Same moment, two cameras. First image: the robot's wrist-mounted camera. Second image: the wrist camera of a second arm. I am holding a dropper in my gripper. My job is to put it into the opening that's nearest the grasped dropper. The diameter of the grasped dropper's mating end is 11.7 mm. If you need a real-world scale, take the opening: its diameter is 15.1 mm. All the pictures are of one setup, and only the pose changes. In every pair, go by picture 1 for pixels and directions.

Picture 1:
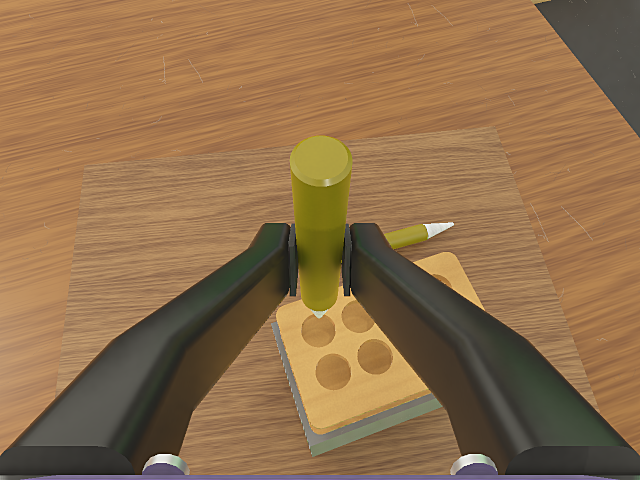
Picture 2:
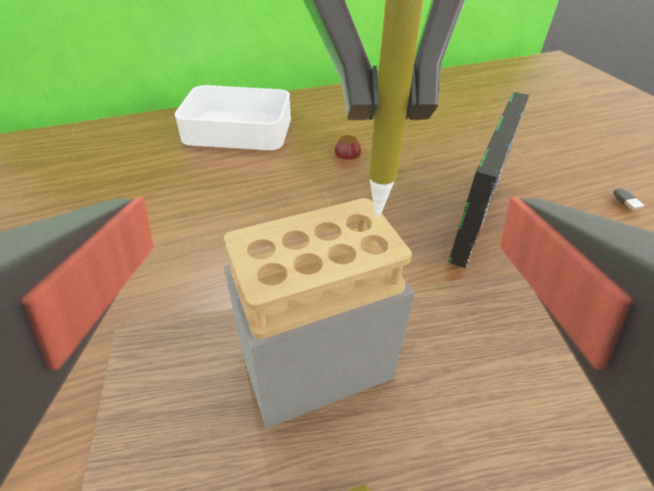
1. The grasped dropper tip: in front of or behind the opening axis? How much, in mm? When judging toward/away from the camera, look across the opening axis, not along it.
Behind, 0.2 mm
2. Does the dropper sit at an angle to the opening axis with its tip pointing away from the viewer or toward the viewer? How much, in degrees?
0°
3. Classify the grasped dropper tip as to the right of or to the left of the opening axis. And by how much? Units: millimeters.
Right, 0.3 mm
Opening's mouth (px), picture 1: x=318, y=330
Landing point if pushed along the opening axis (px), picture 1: x=319, y=329
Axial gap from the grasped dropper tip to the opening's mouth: 19.8 mm

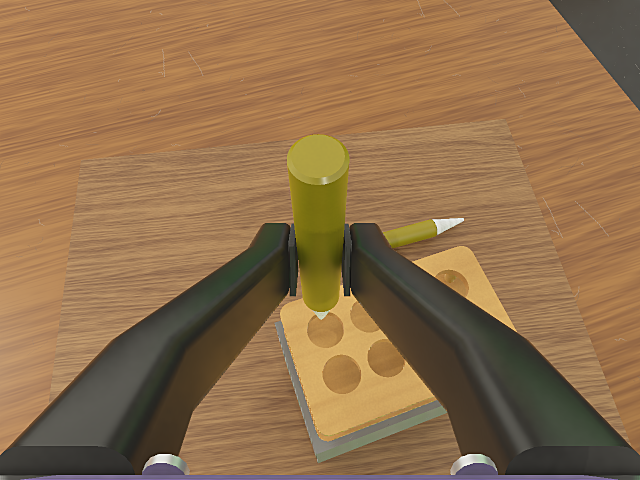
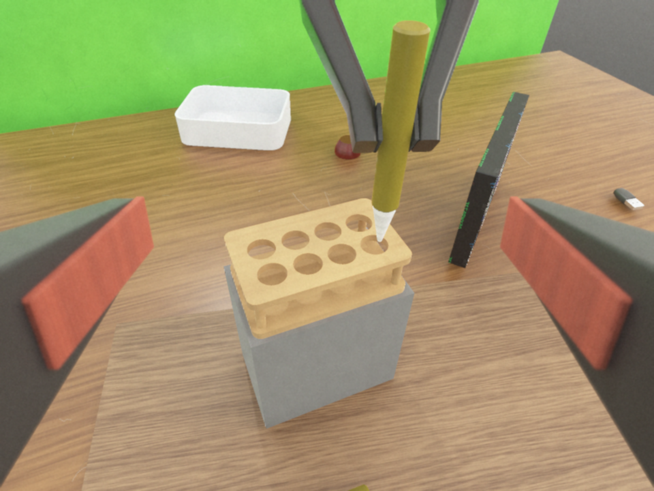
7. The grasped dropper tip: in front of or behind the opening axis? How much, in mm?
Behind, 3.4 mm
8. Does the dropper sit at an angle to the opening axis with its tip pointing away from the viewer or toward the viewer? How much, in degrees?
0°
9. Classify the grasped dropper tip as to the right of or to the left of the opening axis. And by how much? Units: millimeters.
Left, 1.7 mm
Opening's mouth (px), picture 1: x=325, y=329
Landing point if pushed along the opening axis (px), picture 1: x=321, y=321
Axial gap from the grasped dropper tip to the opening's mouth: 6.4 mm

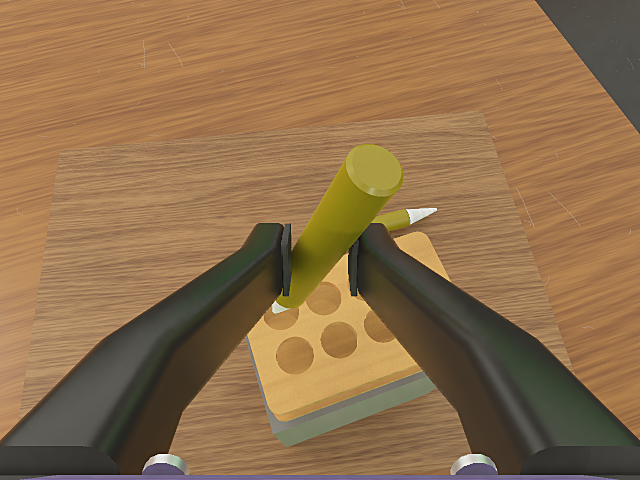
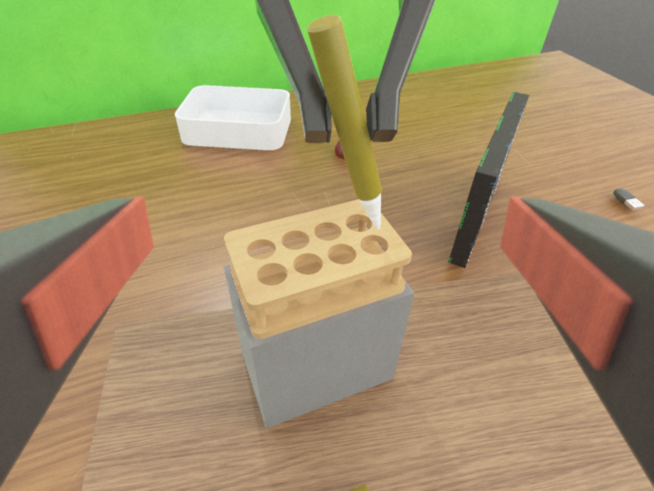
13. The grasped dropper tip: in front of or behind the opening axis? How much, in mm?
In front, 2.0 mm
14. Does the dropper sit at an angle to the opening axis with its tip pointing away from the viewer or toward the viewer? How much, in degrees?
Away, 5°
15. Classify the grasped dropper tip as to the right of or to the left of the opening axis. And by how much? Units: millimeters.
Left, 2.0 mm
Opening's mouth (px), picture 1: x=280, y=312
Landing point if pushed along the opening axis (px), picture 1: x=277, y=318
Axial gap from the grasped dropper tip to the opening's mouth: 9.7 mm

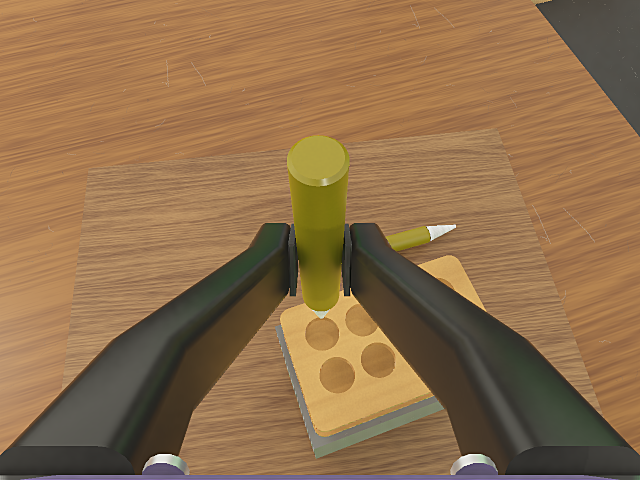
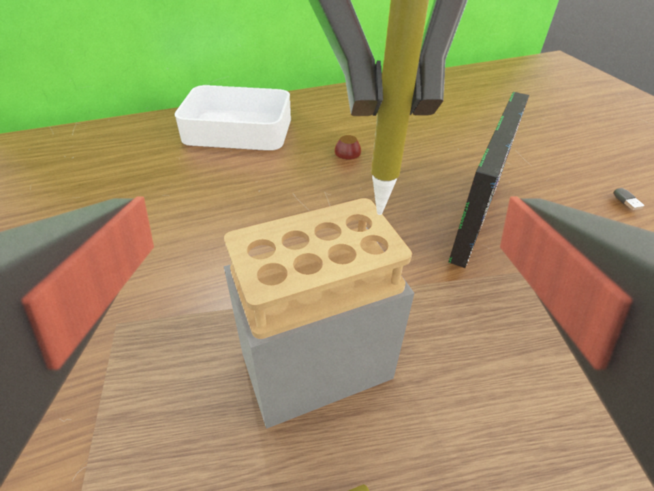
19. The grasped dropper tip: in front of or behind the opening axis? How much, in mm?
Behind, 0.9 mm
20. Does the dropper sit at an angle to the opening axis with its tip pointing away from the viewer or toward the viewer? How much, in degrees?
0°
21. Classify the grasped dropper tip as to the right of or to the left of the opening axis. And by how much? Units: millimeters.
Left, 0.4 mm
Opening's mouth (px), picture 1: x=322, y=333
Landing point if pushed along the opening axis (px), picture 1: x=321, y=331
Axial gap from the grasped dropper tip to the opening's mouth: 22.2 mm

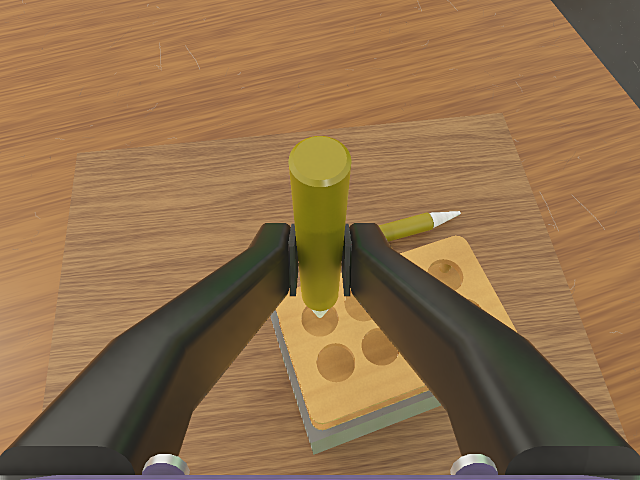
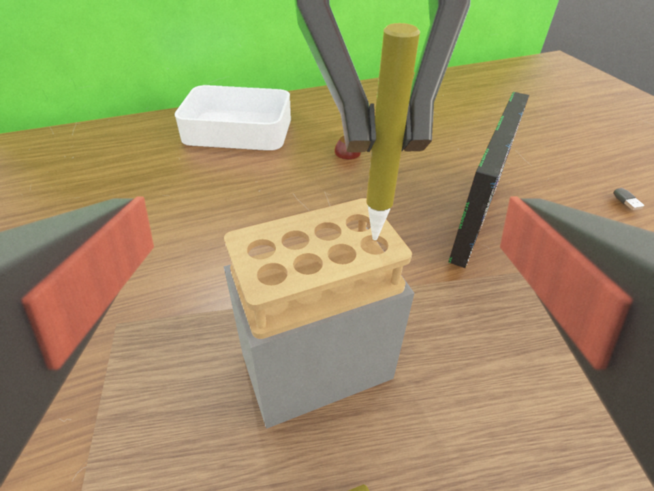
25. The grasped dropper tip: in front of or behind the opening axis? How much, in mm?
0.0 mm
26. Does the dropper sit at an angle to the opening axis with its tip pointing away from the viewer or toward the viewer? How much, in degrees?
0°
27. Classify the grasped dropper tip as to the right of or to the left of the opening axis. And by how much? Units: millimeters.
Right, 0.1 mm
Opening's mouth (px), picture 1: x=319, y=318
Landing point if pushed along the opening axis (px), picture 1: x=319, y=318
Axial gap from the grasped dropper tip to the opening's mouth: 4.3 mm

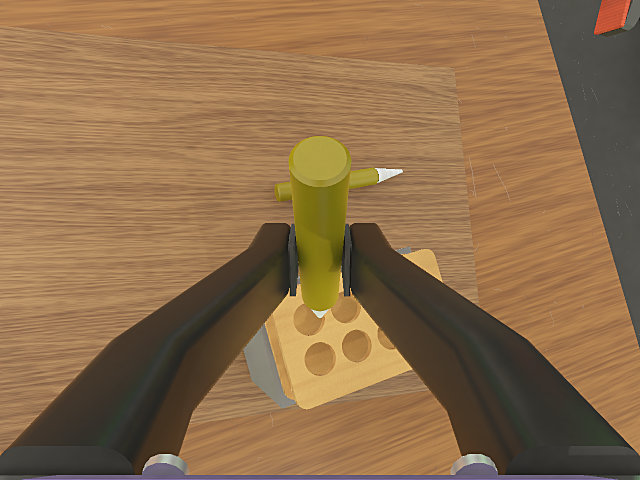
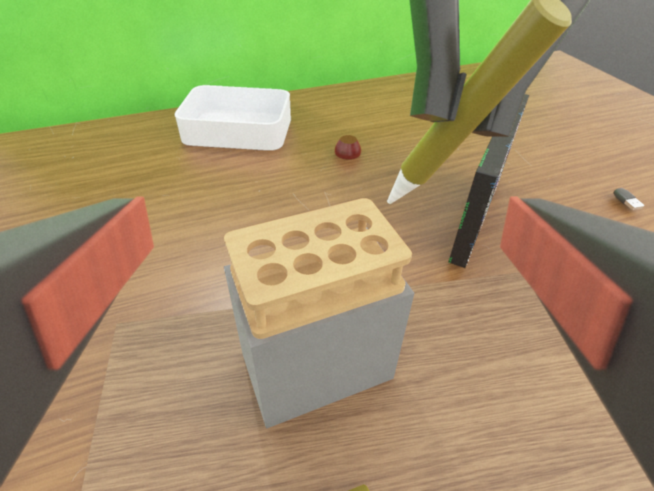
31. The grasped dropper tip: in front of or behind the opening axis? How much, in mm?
In front, 4.3 mm
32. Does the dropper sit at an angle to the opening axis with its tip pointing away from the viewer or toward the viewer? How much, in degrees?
Away, 18°
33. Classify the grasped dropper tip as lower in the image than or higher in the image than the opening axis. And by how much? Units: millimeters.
Higher, 2.0 mm
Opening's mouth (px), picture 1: x=309, y=319
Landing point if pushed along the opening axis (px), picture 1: x=300, y=314
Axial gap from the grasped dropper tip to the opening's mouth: 30.3 mm
